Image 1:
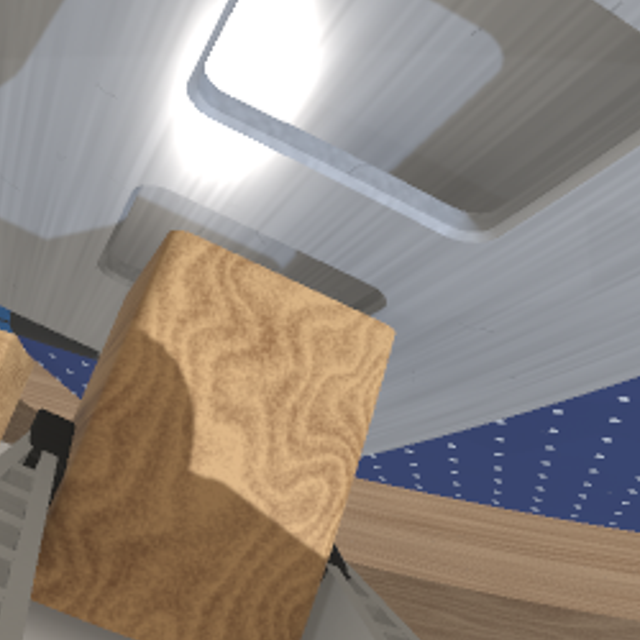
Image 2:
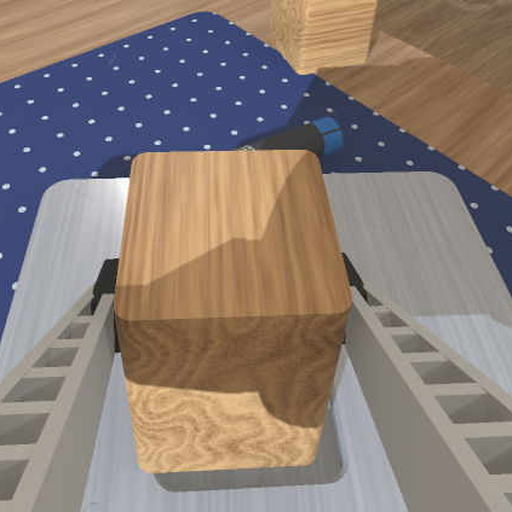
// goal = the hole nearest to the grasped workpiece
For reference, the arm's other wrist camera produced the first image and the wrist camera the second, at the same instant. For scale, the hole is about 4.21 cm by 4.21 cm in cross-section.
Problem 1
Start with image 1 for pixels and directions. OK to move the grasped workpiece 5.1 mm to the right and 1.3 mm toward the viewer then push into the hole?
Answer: Not yet. That move goes the wrong way. Move the grasped workpiece 5.1 mm to the left and 1.3 mm toward the viewer. Then guide it straight in.
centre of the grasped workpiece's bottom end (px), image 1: (248, 315)
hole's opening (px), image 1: (228, 283)
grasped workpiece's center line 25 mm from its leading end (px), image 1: (200, 449)
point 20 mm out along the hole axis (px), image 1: (189, 388)
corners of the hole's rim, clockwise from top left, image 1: (144, 181), (390, 297), (290, 358), (98, 271)
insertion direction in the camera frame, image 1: [0.34, -0.83, 0.44]
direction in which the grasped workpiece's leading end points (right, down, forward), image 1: [0.34, -0.83, 0.44]
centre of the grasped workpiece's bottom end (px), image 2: (225, 378)
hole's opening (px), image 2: (246, 386)
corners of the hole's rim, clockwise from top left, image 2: (164, 313), (315, 307), (347, 477), (156, 488)
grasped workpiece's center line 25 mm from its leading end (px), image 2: (226, 319)
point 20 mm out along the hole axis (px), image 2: (249, 341)
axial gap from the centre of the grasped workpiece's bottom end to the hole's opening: 3.7 mm
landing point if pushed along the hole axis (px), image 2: (224, 386)
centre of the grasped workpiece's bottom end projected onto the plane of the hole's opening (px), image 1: (255, 296)
